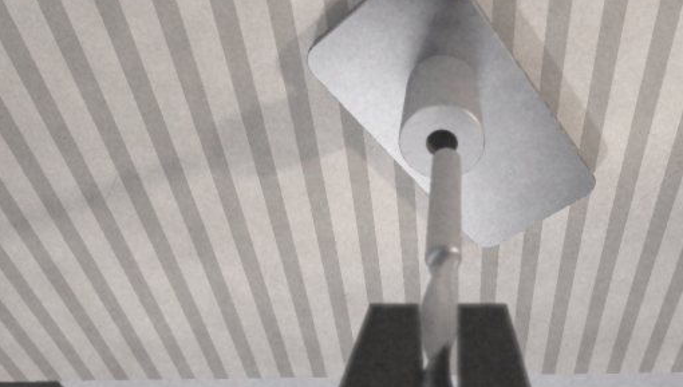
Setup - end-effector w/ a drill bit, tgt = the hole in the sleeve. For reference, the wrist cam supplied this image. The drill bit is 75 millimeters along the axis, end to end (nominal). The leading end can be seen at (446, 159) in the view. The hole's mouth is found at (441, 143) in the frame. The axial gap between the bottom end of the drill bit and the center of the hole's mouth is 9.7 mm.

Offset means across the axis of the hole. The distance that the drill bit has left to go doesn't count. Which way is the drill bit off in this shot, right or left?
It's off to the right.

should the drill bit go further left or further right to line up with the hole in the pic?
further left

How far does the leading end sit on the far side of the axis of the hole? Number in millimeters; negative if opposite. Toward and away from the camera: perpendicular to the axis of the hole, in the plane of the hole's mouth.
-1.6

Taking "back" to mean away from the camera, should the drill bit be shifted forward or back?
back

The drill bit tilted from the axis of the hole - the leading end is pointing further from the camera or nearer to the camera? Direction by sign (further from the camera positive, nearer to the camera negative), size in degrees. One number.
-1

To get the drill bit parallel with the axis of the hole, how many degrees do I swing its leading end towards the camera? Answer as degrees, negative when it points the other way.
-1

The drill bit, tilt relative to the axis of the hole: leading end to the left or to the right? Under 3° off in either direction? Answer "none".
none
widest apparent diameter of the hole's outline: 32 px
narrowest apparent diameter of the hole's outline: 28 px
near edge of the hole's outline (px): (441, 129)
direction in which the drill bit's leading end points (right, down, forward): [0.00, -0.60, 0.80]
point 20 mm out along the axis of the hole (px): (441, 190)
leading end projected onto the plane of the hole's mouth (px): (446, 138)
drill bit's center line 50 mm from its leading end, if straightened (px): (446, 333)
